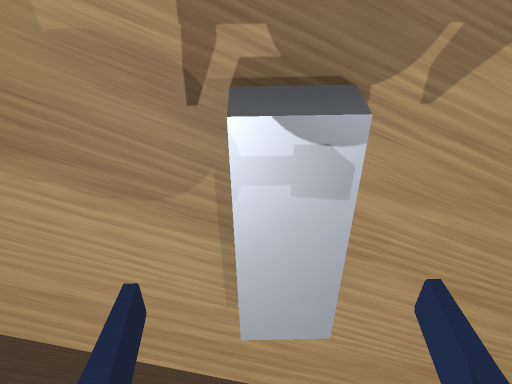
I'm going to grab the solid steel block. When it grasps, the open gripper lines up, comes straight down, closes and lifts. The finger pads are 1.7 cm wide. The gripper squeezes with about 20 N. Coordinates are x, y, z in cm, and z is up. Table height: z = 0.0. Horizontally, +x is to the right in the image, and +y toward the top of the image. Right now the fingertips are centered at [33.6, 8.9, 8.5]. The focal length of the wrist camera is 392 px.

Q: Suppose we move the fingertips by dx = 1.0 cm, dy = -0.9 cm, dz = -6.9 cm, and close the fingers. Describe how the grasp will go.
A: It swings in the fingers, since they grip too far from its center of mass.
